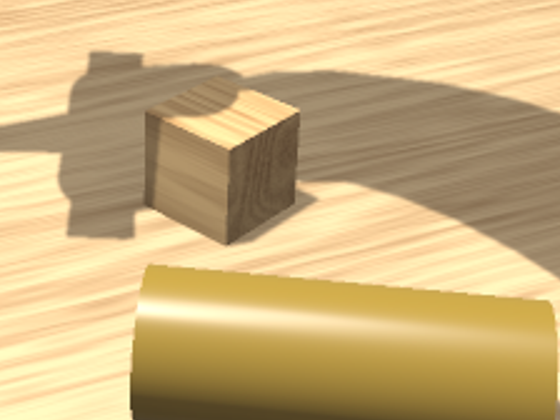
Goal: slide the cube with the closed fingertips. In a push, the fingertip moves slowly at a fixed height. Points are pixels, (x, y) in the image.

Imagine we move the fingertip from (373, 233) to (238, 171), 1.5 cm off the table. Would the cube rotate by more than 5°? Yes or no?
No
